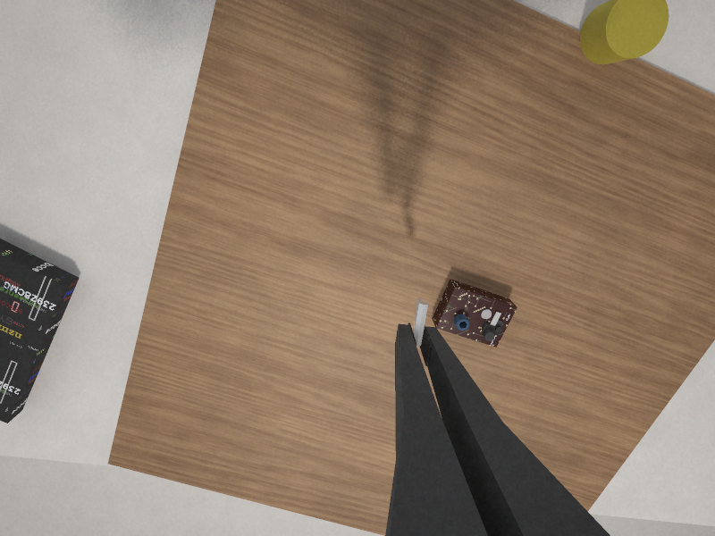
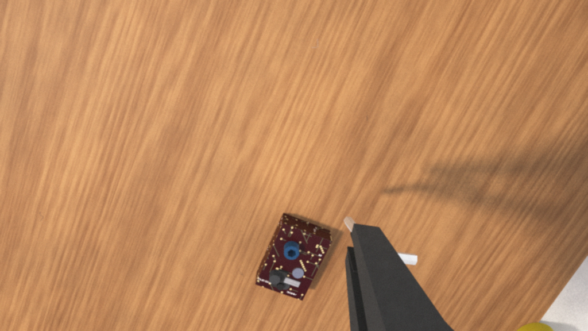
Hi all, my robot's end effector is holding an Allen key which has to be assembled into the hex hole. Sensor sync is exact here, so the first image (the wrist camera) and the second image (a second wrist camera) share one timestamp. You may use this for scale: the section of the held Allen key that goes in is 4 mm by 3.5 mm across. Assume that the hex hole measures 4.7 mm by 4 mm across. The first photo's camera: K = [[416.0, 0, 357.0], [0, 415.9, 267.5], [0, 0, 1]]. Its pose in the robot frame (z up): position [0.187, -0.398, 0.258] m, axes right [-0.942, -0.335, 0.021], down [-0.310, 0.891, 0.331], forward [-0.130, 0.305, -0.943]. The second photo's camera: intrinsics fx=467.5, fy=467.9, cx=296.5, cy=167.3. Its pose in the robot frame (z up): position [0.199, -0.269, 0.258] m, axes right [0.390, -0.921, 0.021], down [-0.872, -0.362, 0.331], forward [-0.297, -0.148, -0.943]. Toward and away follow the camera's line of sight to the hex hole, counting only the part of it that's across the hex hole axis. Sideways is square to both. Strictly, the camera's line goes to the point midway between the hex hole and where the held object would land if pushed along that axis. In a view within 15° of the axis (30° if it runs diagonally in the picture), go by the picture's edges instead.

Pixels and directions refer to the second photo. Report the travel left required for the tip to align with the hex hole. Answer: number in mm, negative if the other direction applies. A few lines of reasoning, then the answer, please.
Tip at (347, 220), hex hole at (291, 253)
Gap along the axis ≈ 19.7 mm
Pushed straight in, it lands at (342, 202)
Its miss has a component of 57.6 px right
Scale that way ≈ 2.0 px/mm
Offset = 57.6 / 2.0 = 28.8 mm
=> 28.8
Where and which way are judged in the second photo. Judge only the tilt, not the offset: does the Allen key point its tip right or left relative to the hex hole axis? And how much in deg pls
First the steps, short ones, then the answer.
Tip at (347, 220)
10 mm back along its center line: (352, 226)
If it were straight, that would be at (350, 230)
The difference has a component of 2.3 px right
At about 2.33 px/mm, that's 2.3 / 2.33 = 1.0 mm
Its back end leans asin(1.0 / 10) = 6° that way, so its tip points left
=> 6° left
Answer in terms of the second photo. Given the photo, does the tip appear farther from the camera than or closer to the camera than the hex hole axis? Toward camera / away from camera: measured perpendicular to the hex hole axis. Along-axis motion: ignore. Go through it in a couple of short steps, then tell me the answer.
The second photo: tip at (347, 220), hex hole at (291, 253)
The first photo: tip at (419, 301), hex hole at (463, 324)
Let g be the gap along the axis, d the offset away from the second photo's camera, and s the offset to the right in the second photo
s ≈ 28.8 mm
In the second photo it looks -14.2 mm out along the axis: 0.5 g + 0.86 d - 0.1 s = -14.2
In the first photo it looks -13.2 mm across the axis (right is positive): 0.94 d + 0.33 s = -13.2
Solving: g = 18.9 mm, d = -24.2 mm
=> closer
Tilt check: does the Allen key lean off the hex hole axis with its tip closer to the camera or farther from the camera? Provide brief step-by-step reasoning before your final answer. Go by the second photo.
Tip at (347, 220)
10 mm back along its center line: (352, 226)
If it were straight, that would be at (350, 230)
The difference has a component of 3.3 px closer to the camera
At about 2.08 px/mm, that's 3.3 / 2.08 = 1.6 mm
Its back end leans asin(1.6 / 10) = 9° that way, so its tip points farther from the camera
=> farther
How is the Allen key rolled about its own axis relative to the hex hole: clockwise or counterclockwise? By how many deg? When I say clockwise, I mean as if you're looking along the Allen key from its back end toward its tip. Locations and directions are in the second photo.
Unclear from this view: somewhere between 7° clockwise and 26° counterclockwise. A closer look or another angle would help.
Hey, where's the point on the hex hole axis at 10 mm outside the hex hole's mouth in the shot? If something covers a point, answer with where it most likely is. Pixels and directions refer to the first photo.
(467, 333)
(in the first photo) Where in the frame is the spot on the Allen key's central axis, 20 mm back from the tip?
(418, 316)
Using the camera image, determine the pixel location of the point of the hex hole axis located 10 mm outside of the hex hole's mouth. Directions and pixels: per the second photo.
(291, 263)
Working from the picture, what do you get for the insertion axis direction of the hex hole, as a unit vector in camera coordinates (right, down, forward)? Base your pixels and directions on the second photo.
[-0.02, -0.33, 0.94]
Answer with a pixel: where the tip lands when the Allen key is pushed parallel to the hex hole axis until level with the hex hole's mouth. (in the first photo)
(413, 286)
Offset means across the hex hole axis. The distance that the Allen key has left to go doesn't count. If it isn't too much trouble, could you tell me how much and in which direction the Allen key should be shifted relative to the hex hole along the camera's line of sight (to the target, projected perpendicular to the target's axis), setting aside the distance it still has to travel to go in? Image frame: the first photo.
34.4 mm away from the camera
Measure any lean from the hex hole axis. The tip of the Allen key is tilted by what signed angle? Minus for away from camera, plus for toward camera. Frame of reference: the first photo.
-8°
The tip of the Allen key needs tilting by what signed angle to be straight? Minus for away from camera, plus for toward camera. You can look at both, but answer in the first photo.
+8°
